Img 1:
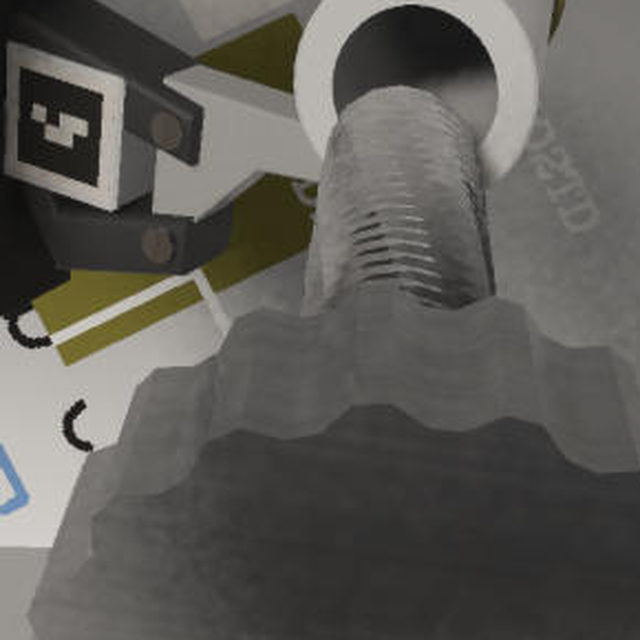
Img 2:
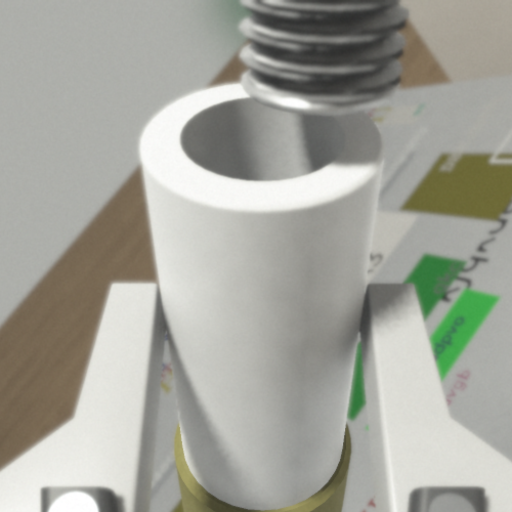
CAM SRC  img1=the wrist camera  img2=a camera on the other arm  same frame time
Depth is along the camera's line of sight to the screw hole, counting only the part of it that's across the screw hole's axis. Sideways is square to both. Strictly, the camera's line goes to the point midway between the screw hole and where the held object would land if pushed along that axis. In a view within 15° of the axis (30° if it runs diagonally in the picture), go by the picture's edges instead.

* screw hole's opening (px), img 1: (414, 92)
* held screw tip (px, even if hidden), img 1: (401, 162)
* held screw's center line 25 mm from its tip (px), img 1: (400, 257)
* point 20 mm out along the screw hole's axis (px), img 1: (389, 152)
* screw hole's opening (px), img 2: (262, 135)
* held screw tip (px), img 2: (320, 87)
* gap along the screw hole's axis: 5 mm
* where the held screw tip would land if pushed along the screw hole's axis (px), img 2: (317, 133)
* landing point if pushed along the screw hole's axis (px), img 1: (407, 147)
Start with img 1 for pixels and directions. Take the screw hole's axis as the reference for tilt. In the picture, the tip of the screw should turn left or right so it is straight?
right
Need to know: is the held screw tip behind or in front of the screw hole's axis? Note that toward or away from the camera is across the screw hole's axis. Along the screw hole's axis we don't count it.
behind
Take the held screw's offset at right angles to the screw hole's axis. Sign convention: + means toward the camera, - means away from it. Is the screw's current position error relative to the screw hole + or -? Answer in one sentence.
The error is -.
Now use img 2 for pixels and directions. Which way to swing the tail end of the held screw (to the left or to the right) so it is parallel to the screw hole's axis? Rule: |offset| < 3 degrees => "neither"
neither
